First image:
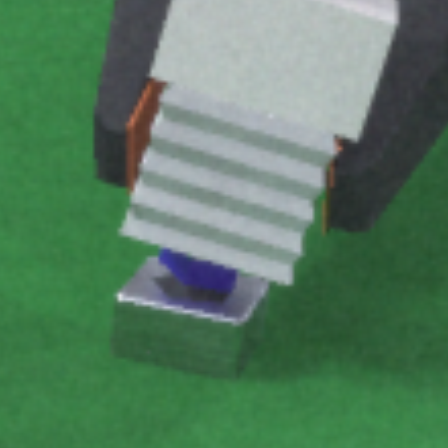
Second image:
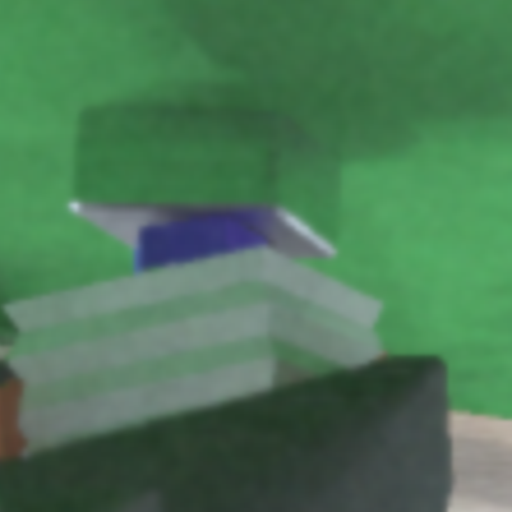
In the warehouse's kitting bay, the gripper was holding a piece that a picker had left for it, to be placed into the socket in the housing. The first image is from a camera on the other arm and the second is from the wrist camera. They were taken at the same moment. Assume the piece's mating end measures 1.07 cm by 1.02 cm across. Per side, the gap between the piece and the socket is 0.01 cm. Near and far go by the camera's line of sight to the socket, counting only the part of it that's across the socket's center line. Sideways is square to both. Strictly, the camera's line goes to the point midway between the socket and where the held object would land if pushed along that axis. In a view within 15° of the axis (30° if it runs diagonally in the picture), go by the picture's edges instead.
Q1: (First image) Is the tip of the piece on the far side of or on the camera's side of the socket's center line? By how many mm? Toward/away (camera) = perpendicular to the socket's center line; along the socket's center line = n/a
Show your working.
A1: The first image: leading end at (199, 274), socket at (194, 286)
The second image: leading end at (195, 237), socket at (208, 234)
Let g be the gap along the axis, d the offset away from the first image's camera, and s the offset to the right in the first image
s ≈ 0.4 mm
In the first image it looks 1.7 mm out along the axis: 0.93 g + 0.36 d = 1.7
In the second image it looks 0.3 mm out along the axis: 0.97 g - 0.2 d - 0.14 s = 0.3
Solving: g = 0.9 mm, d = 2.5 mm
=> Far side, 2.5 mm
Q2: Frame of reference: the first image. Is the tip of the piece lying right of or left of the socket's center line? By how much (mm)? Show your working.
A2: Leading end at (199, 274), socket at (194, 286)
Gap along the axis ≈ 0.9 mm
Pushed straight in, it lands at (198, 280)
Its miss has a component of 3.4 px right
Scale that way ≈ 7.8 px/mm
Offset = 3.4 / 7.8 = 0.4 mm
=> Right, 0.4 mm
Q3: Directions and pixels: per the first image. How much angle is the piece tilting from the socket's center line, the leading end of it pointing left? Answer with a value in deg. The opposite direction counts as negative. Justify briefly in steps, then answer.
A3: Leading end at (199, 274)
30 mm back along its center line: (268, 57)
If it were straight, that would be at (227, 48)
The difference has a component of 41.6 px right
At about 8.1 px/mm, that's 41.6 / 8.1 = 5.1 mm
Its tail end leans asin(5.1 / 30) = 10° that way, so its leading end points left
=> 10
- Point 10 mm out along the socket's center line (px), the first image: (203, 213)
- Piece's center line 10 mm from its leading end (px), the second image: (205, 353)
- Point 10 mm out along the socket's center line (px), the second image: (200, 352)
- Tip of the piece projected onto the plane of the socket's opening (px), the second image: (195, 227)
